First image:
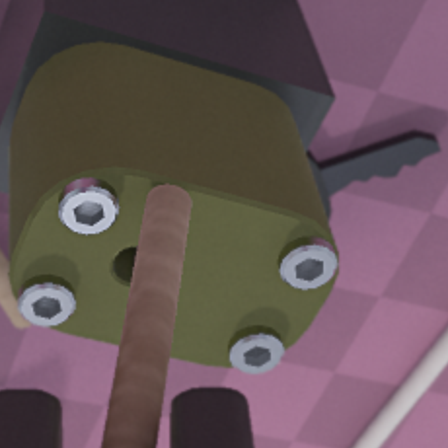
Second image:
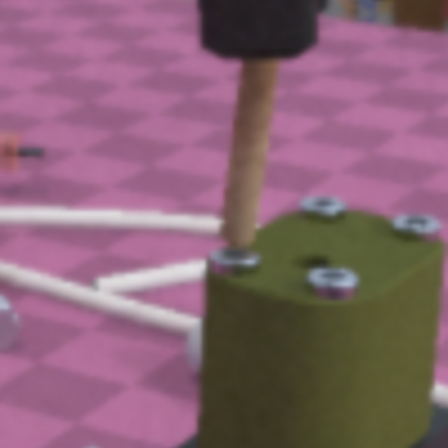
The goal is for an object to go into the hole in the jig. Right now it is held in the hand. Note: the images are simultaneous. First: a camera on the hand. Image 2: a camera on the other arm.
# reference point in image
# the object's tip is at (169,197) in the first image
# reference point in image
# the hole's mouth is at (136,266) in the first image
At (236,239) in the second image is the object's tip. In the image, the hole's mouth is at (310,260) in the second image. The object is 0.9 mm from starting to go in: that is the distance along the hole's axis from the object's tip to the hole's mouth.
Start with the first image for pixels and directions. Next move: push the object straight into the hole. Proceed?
Not yet. Tilt the object's tail end 12 deg right and 4 deg to the near side, pivoting on its tip. Shift the object 4.7 mm left and 9.9 mm to the far side. Then guide it straight in.

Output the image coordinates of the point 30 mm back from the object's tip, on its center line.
(133,417)

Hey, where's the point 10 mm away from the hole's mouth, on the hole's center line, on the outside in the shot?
(144,326)

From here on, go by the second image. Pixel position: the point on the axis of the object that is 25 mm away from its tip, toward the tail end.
(258,78)

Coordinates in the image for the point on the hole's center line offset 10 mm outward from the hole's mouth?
(314,190)

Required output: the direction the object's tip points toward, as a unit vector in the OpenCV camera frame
[-0.05, 0.84, 0.55]

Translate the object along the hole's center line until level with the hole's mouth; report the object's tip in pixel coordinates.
(236,246)

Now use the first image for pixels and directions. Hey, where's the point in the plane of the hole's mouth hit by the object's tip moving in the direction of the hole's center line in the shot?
(168,192)

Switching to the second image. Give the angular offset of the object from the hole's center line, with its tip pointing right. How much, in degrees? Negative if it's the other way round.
-4

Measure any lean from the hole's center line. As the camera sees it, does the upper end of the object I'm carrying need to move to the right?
No
